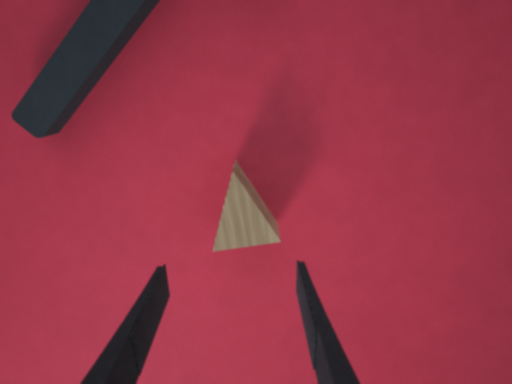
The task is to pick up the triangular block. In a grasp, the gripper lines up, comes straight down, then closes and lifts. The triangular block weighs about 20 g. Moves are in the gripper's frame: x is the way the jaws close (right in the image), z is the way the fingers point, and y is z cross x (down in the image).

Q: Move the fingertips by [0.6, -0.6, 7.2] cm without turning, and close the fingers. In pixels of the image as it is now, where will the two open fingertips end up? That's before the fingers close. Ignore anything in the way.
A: [203, 203] and [289, 201]

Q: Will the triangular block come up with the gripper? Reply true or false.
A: true

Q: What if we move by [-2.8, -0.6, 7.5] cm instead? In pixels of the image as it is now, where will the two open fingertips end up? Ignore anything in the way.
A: [153, 203] and [237, 201]

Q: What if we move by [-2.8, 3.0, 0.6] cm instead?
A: [119, 326] and [234, 322]
